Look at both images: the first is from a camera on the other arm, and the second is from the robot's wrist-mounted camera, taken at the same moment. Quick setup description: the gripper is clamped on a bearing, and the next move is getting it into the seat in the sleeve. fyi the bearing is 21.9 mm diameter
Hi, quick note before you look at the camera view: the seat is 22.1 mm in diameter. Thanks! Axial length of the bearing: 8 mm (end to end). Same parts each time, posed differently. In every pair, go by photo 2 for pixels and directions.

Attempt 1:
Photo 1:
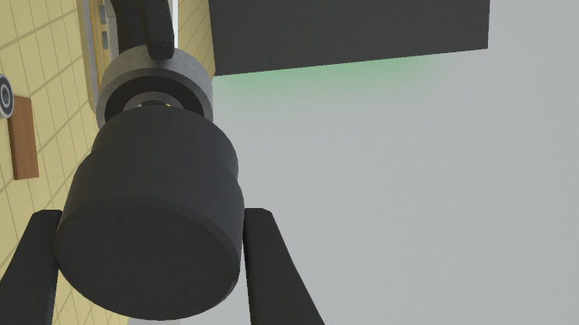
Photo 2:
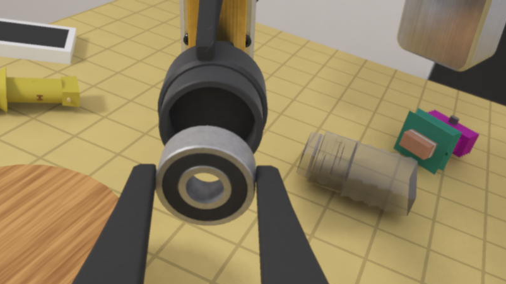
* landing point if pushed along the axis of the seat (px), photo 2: (210, 142)

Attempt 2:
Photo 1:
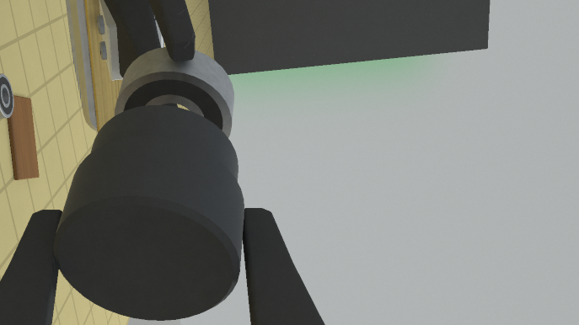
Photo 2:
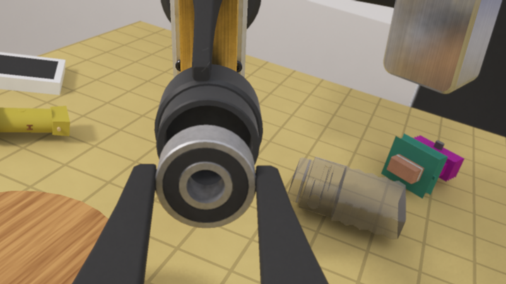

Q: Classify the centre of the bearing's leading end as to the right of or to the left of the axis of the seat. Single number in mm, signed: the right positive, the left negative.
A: 0
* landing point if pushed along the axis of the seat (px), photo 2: (207, 147)

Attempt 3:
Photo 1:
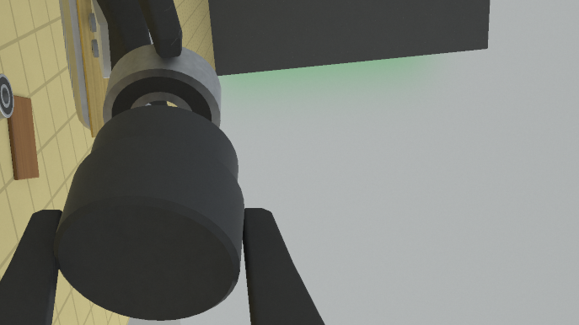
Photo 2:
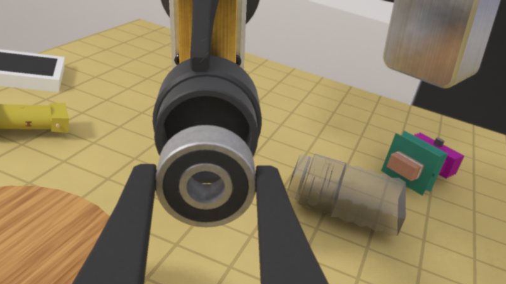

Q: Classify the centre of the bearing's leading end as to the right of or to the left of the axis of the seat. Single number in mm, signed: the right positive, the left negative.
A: 1
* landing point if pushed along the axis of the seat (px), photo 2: (207, 146)

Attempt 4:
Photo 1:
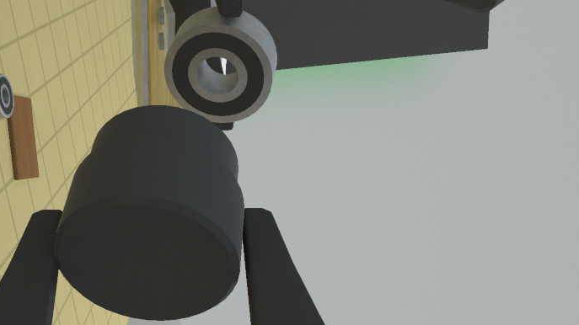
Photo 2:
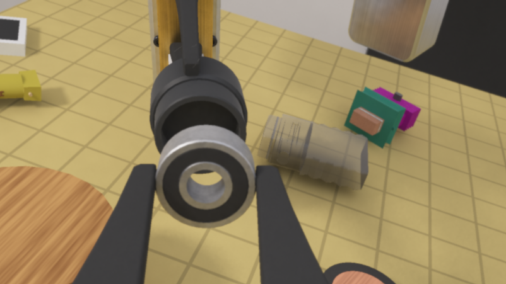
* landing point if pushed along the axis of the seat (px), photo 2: (200, 113)

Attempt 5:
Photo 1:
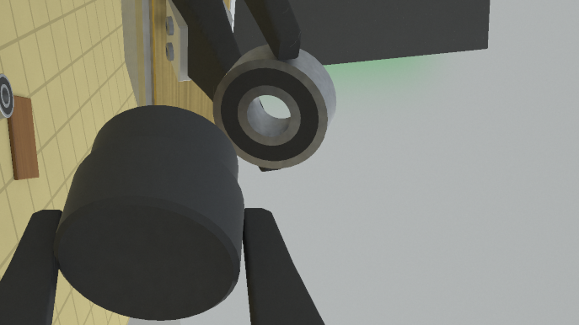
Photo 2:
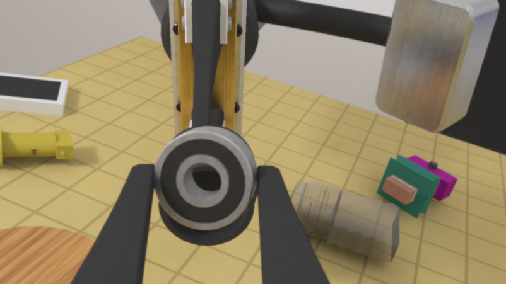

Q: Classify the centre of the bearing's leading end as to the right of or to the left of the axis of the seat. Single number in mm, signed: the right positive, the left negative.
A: 0
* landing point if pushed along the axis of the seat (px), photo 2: (211, 147)

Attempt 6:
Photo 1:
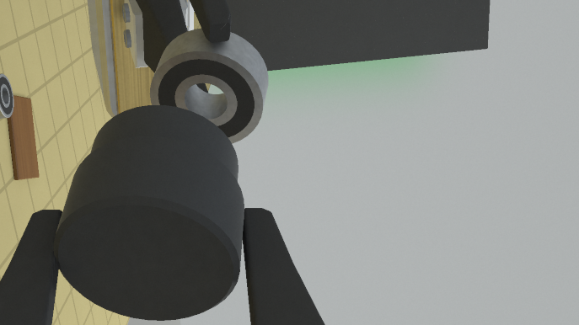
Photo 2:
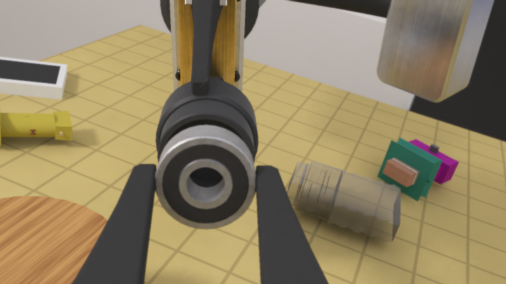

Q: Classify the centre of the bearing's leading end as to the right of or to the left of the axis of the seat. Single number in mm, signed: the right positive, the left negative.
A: 0
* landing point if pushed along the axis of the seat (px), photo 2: (208, 139)
